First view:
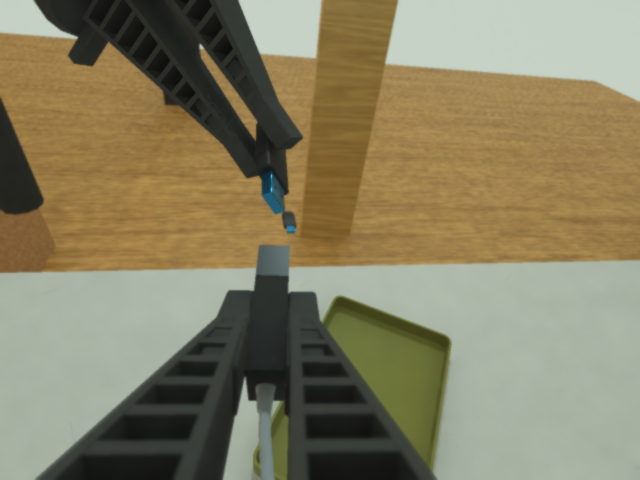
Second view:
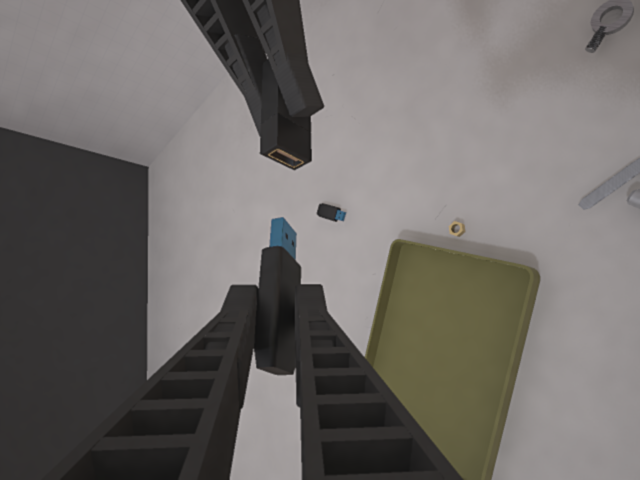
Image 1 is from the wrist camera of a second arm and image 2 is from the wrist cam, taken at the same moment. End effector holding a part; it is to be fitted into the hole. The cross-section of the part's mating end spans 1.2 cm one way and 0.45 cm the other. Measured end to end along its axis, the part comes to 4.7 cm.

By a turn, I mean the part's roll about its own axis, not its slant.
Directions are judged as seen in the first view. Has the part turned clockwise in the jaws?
yes

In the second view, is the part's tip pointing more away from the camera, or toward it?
away
